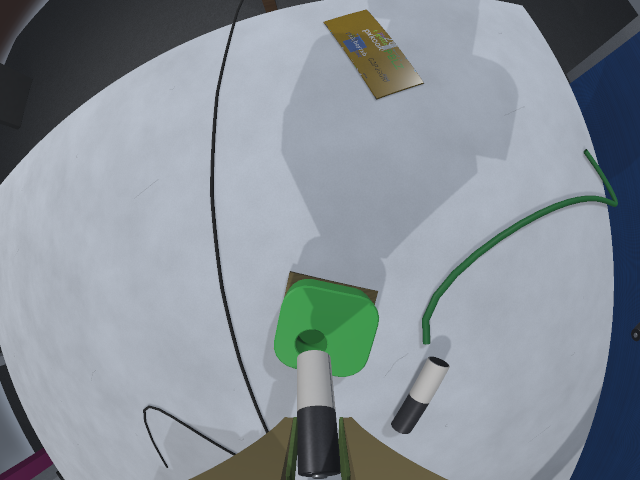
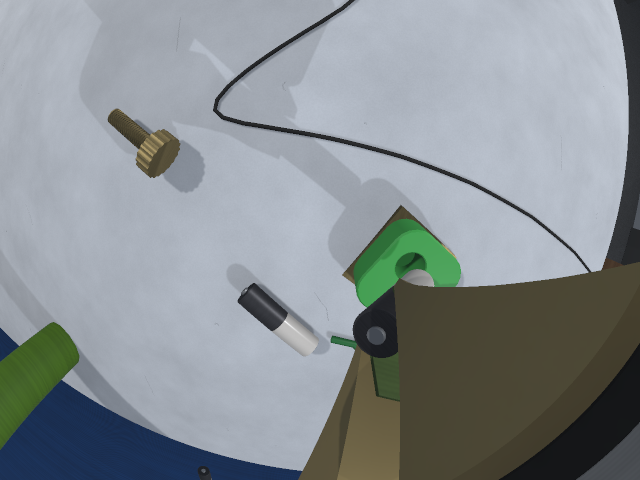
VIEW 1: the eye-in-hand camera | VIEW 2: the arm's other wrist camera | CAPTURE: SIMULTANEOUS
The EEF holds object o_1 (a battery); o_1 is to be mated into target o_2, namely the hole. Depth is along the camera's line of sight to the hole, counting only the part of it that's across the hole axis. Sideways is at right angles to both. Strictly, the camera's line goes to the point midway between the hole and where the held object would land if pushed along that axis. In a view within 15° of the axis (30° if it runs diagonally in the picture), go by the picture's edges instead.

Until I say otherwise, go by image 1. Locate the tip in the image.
[313, 358]

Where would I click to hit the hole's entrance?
[311, 344]

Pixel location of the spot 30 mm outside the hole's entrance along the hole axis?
[309, 375]

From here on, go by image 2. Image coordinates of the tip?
[417, 285]

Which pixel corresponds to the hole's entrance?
[410, 268]

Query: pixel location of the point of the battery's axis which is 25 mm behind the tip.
[402, 304]

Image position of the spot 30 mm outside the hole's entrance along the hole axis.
[431, 302]

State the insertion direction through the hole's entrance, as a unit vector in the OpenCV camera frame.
[0.05, -0.31, 0.95]

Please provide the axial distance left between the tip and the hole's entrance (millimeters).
14.8

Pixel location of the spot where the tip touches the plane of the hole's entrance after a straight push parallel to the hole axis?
[409, 270]

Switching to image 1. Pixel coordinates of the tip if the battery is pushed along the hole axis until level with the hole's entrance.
[314, 344]

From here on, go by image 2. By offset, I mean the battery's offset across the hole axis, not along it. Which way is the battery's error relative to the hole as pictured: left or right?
Left

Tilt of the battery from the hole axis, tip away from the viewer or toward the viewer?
away

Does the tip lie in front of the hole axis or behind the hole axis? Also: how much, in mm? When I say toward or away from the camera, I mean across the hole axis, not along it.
0.6 mm behind

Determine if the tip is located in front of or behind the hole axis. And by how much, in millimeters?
0.6 mm behind

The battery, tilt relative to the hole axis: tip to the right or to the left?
right
